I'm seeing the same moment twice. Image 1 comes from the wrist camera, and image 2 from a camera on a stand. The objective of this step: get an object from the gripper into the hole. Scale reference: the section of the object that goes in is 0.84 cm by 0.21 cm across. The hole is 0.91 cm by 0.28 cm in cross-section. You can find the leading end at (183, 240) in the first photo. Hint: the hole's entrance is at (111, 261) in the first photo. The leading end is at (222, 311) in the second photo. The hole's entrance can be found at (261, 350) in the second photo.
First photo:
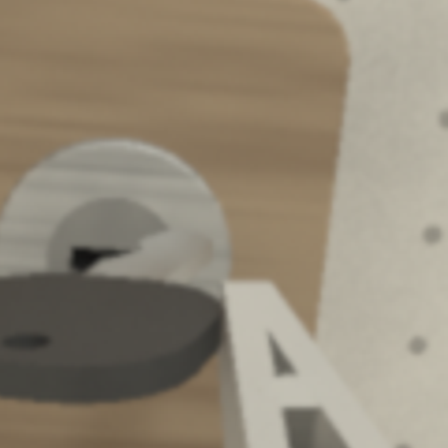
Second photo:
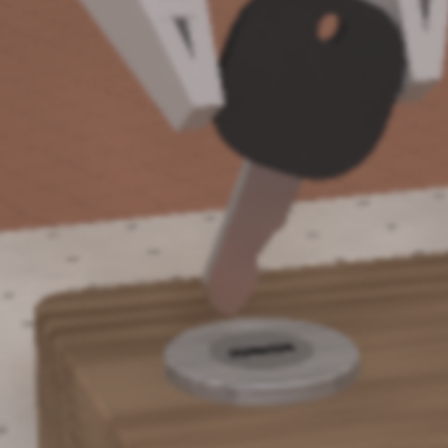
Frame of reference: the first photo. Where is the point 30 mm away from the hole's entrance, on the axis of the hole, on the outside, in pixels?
(125, 341)

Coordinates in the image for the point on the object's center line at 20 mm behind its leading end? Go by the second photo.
(274, 170)

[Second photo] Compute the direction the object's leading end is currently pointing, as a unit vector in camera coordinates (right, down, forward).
[-0.34, 0.94, 0.08]

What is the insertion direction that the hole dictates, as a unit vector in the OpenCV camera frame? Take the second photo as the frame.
[0.02, 0.97, 0.24]

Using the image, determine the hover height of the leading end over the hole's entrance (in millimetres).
8.0

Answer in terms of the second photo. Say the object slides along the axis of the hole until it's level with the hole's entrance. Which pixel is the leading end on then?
(223, 368)

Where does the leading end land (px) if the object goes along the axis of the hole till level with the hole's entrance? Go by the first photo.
(176, 223)

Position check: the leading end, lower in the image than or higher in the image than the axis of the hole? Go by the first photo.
Higher

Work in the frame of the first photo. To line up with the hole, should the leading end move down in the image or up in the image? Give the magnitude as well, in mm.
4.2 mm down

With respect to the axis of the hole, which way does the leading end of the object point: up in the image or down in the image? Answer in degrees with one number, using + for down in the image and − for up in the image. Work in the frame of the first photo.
-1

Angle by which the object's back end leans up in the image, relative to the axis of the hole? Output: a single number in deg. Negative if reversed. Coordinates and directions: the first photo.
-1

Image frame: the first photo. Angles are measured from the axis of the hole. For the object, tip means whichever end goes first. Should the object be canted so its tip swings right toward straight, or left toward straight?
Left

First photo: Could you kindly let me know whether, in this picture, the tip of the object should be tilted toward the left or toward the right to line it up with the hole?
The tip should be tilted toward the left.

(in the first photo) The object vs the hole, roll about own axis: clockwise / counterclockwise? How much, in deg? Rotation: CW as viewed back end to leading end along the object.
6° counterclockwise
